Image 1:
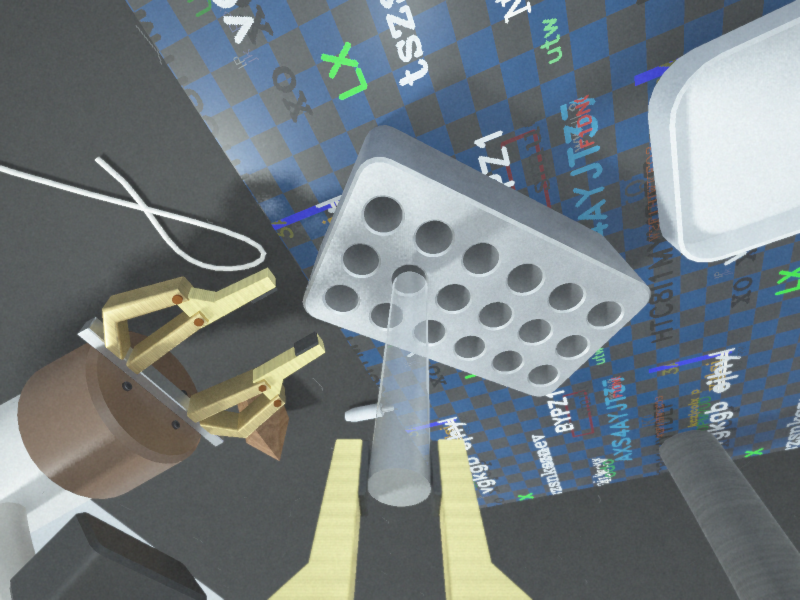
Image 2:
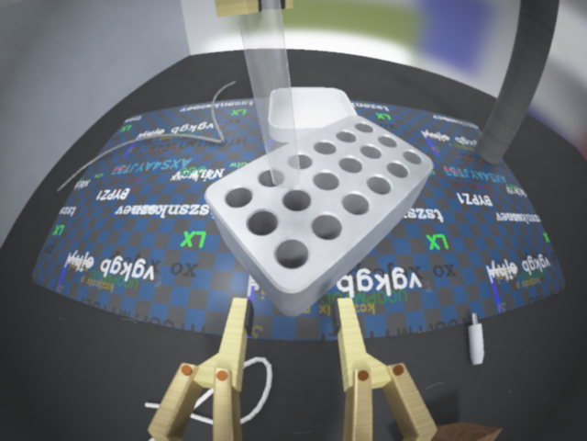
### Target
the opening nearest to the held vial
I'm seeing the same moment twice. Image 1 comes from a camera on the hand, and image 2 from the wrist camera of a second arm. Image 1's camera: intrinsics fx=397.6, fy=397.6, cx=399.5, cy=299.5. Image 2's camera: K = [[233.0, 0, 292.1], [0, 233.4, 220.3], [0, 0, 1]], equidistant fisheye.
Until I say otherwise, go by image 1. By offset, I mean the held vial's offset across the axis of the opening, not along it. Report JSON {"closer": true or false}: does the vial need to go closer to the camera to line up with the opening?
{"closer": false}

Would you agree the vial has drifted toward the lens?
Yes

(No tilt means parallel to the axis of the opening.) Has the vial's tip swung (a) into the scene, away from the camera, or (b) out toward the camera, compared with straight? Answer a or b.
a

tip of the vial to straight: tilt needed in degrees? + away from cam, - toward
-4°

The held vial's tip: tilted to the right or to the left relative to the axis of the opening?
Right
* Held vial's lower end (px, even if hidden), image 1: (410, 285)
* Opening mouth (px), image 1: (408, 280)
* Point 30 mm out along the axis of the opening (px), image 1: (410, 318)
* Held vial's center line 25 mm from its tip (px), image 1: (408, 315)
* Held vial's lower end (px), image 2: (286, 179)
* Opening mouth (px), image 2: (296, 198)
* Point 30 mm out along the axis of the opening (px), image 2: (297, 161)
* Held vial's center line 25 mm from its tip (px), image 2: (281, 145)
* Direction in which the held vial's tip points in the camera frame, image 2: [0.10, 0.57, 0.82]
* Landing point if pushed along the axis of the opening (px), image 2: (287, 195)
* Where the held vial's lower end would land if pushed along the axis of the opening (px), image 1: (409, 269)
